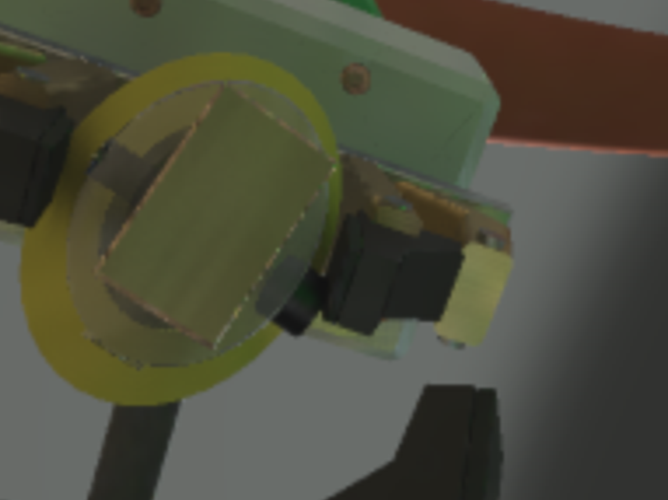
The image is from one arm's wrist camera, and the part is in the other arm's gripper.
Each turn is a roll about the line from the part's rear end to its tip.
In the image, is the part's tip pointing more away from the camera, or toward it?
toward
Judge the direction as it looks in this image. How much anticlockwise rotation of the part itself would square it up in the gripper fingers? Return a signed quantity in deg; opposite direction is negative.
16.5
